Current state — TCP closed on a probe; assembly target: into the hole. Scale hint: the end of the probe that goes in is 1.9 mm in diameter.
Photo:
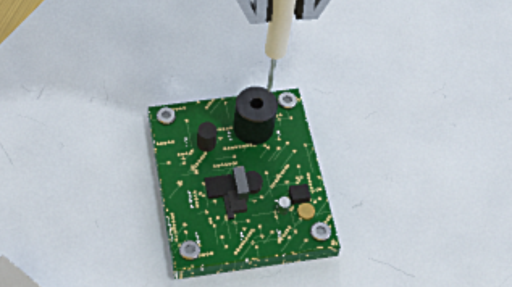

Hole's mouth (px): (256, 103)
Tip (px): (268, 92)
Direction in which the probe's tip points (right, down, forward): [-0.04, 0.63, 0.77]
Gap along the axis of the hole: 12 mm
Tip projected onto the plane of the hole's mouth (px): (265, 112)
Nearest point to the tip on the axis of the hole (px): (259, 82)
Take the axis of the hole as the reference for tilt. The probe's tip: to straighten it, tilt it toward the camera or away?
Away, by 2.2°.
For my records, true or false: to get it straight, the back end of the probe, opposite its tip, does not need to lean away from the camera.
True
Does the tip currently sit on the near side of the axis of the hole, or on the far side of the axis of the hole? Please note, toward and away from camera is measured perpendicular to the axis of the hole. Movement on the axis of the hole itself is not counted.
Near side
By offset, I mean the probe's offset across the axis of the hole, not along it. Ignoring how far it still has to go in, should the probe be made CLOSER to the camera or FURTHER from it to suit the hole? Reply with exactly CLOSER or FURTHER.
FURTHER
